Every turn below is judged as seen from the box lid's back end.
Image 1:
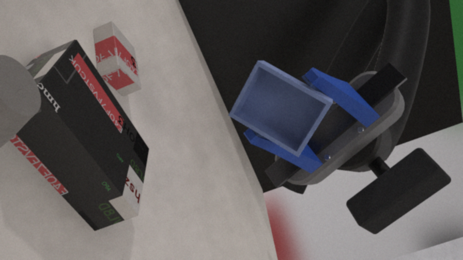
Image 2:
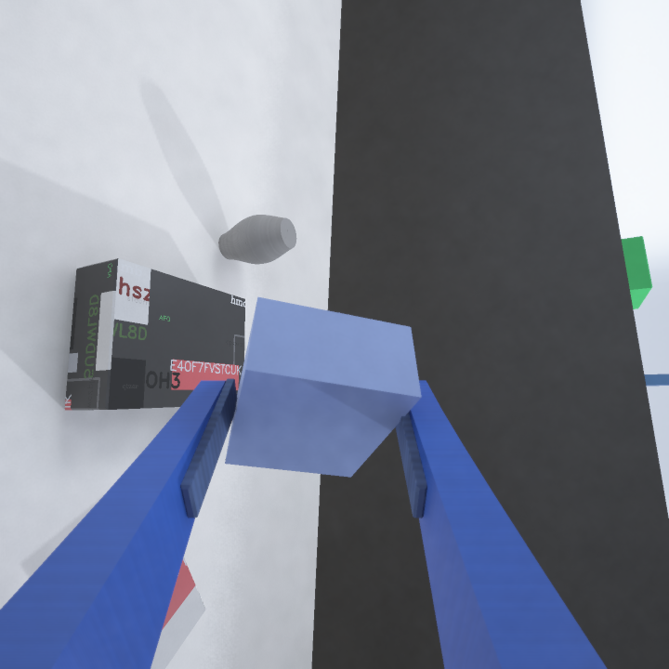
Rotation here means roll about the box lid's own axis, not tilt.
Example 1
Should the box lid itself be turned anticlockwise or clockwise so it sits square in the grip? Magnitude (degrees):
Anticlockwise, 16 degrees
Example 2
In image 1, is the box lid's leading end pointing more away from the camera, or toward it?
Toward
